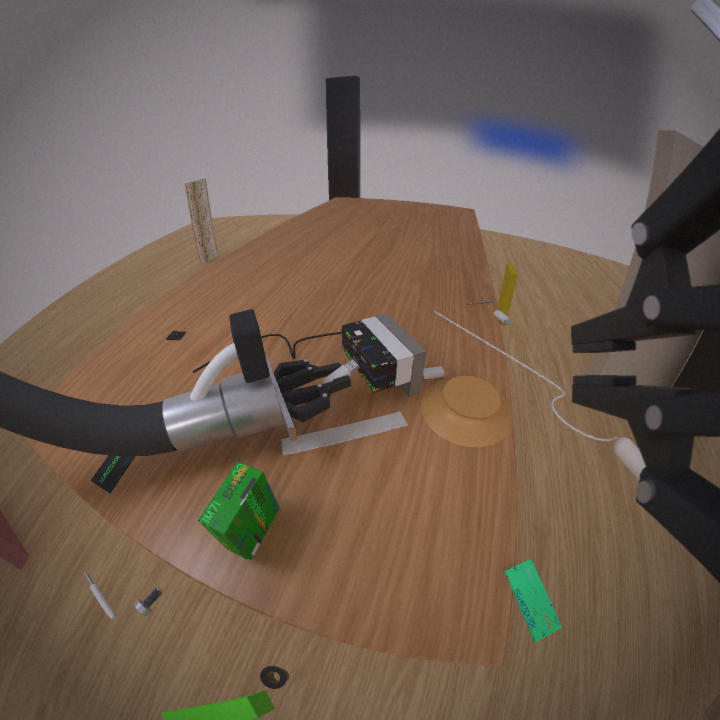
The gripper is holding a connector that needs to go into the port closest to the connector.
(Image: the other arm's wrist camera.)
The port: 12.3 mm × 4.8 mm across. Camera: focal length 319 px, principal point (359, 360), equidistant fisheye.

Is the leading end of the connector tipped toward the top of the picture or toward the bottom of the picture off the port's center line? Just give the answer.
Up

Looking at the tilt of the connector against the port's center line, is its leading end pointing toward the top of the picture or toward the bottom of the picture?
Up

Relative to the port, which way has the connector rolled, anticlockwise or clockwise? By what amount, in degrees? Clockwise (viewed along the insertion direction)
Unclear from this view: probably between 18° clockwise and 24° anticlockwise. A closer look or another angle would help.

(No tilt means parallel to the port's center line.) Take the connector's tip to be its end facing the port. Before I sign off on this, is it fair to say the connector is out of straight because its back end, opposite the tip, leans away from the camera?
Yes

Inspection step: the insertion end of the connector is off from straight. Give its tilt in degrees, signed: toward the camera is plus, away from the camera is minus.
9°

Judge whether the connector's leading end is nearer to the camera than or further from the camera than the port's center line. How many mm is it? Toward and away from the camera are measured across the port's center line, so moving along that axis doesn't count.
Unclear from this view: somewhere between 9.0 mm nearer and 4.0 mm further. I'd look again from closer, or from another side.

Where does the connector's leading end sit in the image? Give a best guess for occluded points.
(356, 363)

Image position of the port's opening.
(363, 360)

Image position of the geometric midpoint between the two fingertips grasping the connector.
(344, 373)

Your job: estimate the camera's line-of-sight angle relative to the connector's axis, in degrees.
81

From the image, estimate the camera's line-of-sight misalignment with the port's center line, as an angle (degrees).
70

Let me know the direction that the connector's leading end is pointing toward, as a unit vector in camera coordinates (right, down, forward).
[0.80, -0.58, 0.16]

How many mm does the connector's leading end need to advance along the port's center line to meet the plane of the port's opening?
8.7 mm

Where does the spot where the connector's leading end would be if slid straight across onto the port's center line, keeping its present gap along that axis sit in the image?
(356, 362)

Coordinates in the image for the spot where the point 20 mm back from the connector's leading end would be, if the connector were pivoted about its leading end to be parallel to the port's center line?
(338, 368)

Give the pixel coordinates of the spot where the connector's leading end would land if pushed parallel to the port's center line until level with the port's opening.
(363, 361)
